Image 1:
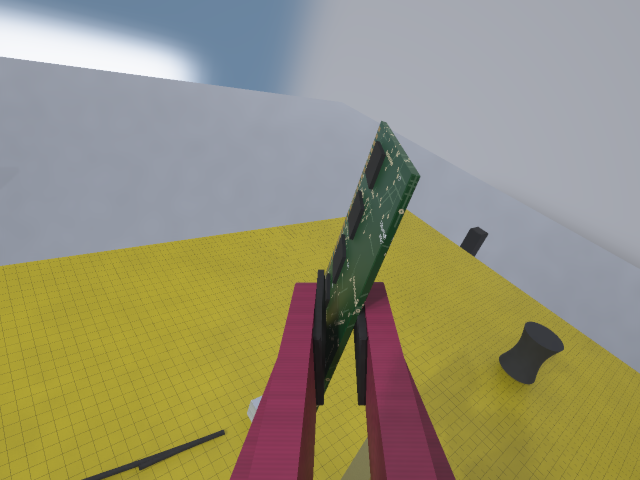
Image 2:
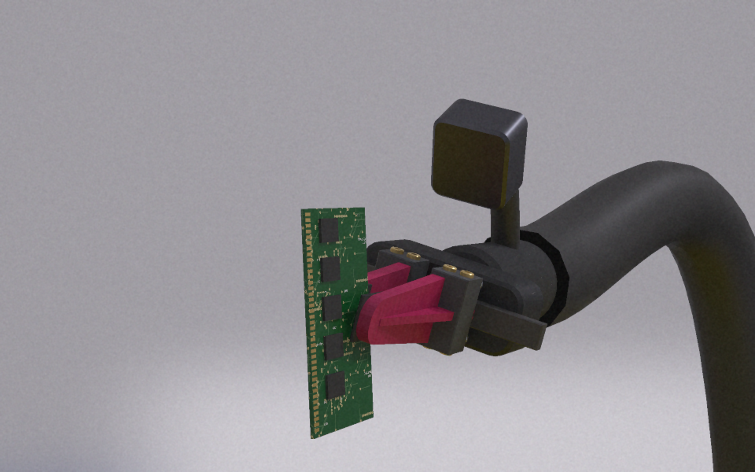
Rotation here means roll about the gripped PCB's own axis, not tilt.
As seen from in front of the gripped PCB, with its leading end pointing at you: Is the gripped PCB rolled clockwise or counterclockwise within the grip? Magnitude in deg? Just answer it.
Counterclockwise, 19°
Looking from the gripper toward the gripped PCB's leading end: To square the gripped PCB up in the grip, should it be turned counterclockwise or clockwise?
Counterclockwise
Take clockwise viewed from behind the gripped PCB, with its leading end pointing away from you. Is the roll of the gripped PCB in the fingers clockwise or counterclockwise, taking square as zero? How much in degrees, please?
Clockwise, 19°
